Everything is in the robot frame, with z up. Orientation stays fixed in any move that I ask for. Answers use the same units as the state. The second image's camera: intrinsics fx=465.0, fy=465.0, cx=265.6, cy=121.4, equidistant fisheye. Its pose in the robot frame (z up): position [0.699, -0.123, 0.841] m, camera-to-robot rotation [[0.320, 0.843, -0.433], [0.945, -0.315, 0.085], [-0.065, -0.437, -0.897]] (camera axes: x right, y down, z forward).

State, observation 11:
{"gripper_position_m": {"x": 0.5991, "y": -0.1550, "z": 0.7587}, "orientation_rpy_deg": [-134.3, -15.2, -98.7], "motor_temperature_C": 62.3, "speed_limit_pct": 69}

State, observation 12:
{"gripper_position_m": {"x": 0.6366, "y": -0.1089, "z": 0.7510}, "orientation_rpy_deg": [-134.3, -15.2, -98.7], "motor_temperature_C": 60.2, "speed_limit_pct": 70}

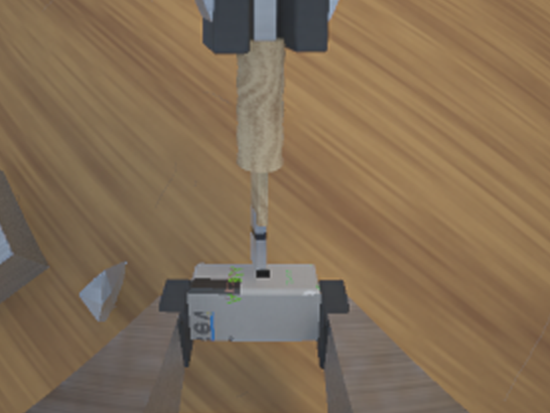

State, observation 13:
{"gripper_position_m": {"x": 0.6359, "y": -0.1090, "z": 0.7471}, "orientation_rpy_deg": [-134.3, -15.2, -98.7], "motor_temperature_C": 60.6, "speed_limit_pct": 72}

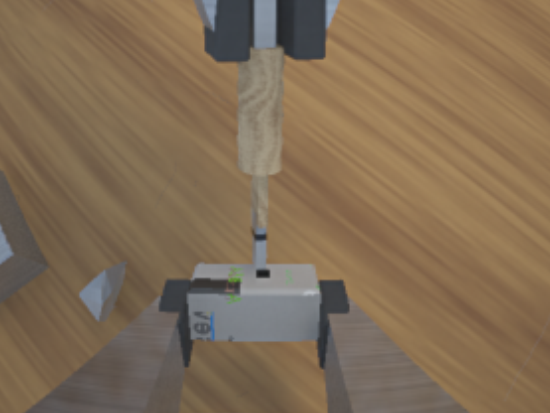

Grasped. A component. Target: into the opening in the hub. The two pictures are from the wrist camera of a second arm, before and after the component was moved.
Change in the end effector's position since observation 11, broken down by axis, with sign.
{"x": 0.0368, "y": 0.0460, "z": -0.0116}
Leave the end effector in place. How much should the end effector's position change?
{"x": 0.0000, "y": 0.0000, "z": 0.0000}
